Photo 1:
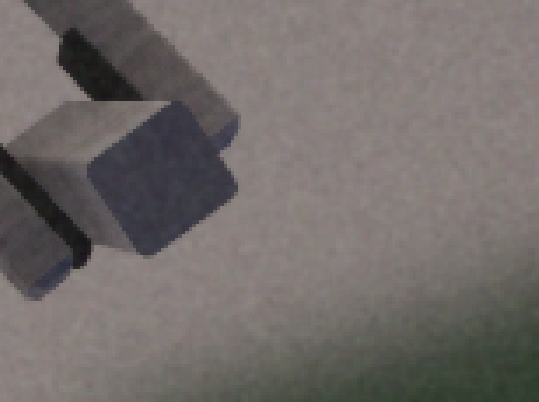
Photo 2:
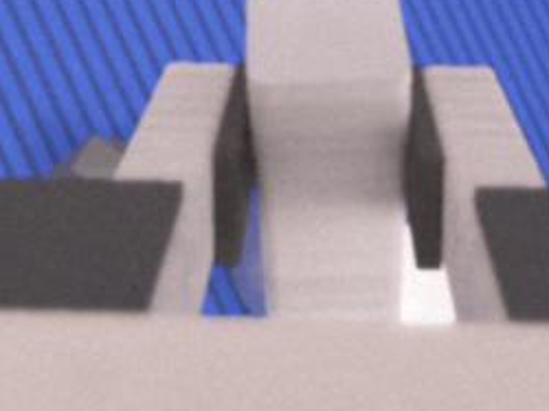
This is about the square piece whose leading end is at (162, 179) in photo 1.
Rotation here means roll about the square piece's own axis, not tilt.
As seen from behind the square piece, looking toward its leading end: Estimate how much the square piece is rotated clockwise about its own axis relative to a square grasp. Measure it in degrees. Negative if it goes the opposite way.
-4
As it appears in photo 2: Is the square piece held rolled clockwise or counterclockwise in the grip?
counterclockwise
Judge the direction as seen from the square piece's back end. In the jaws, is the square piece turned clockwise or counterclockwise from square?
counterclockwise
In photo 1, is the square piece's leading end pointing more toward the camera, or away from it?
toward
